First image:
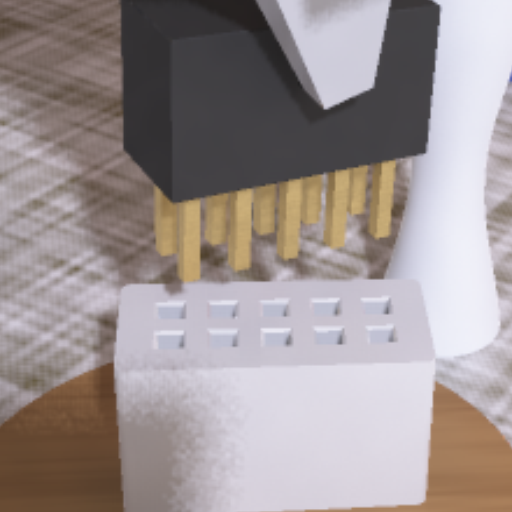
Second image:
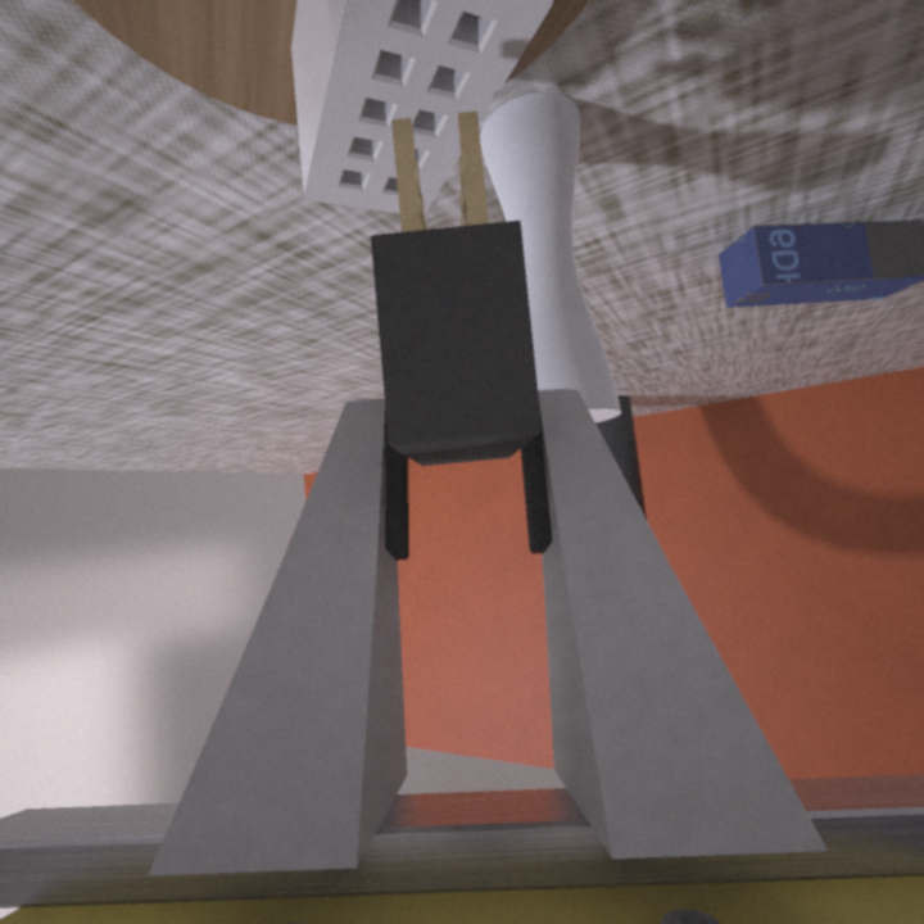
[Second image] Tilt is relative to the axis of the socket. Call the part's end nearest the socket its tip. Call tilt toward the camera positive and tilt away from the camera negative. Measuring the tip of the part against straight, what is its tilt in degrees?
+2°
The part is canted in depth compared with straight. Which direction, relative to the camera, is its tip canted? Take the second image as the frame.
Toward the camera
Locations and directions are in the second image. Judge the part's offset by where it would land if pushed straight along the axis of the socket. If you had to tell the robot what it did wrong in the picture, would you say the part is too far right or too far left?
I'd say it's too far right.
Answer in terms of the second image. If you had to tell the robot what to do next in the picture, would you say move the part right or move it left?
I'd say move it left.
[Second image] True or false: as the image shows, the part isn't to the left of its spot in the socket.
True
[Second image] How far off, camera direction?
2.1 mm too far from the camera.
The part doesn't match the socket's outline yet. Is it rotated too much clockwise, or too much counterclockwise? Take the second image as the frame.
It's rotated too much counterclockwise.
